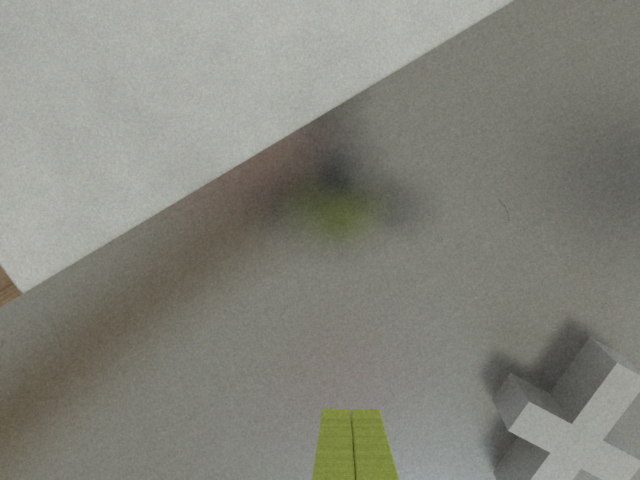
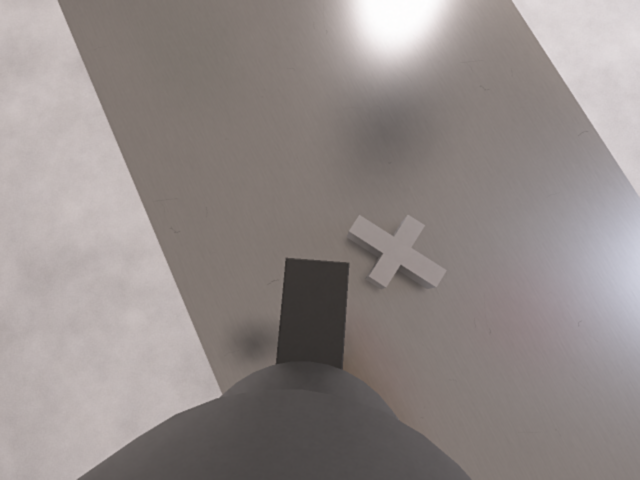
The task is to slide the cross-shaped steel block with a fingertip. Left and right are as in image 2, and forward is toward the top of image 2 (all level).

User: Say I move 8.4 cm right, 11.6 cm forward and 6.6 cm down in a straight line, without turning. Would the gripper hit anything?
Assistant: No.
